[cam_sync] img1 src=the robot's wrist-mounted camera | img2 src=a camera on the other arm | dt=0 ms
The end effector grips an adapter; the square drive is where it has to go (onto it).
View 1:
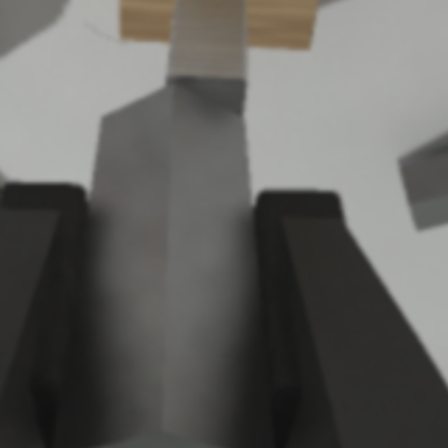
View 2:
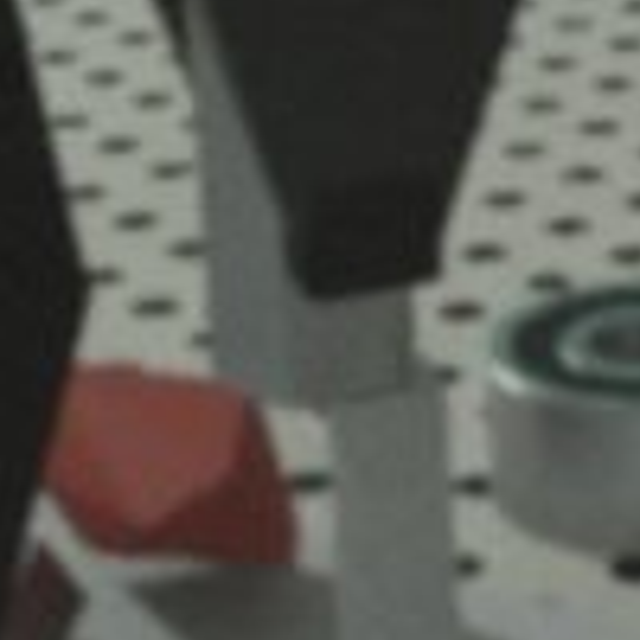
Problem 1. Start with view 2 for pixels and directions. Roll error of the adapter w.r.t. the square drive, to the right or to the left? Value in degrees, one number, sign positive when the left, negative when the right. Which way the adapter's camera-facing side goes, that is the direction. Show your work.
Across its leading end, its midline runs from (240,339) to (391,392)
Matched to the square drive, that would run from (285,325) to (345,408)
So it's rolled about 31° to the right
=> -31
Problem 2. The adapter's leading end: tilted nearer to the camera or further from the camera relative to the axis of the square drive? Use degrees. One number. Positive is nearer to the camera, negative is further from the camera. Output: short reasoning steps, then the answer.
If it were straight, the adapter would be seen about 66° from end-on
It's seen about 63° from end-on
Its tail end leans 66 - 63 = 3° nearer to the camera, so its leading end points further from the camera
=> -3
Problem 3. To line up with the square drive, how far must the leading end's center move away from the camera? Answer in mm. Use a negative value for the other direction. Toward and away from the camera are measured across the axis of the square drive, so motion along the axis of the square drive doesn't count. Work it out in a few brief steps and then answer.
View 2: leading end at (314,365), square drive at (384,374)
View 1: leading end at (172,148), square drive at (204,110)
Let g be the gap along the axis, d the offset away from view 2's camera, and s the offset to the right in view 2
s ≈ -6.3 mm
In view 2 it looks 1.3 mm out along the axis: 0.91 g + 0.41 d = 1.3
In view 1 it looks -3.6 mm across the axis (right is positive): -0.96 d + 0.28 s = -3.6
Solving: g = 0.6 mm, d = 1.9 mm
=> -1.9
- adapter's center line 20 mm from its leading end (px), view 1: (169,270)
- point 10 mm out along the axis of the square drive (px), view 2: (379,275)
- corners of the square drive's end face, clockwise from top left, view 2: (320,364), (417,346), (450,384), (351,403)
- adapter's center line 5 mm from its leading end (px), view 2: (312,317)
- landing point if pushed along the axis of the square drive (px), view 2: (315,371)
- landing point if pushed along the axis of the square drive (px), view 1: (173,145)
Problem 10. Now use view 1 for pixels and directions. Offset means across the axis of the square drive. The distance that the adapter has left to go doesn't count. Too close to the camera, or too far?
Too far.
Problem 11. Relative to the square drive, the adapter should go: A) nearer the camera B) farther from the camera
A
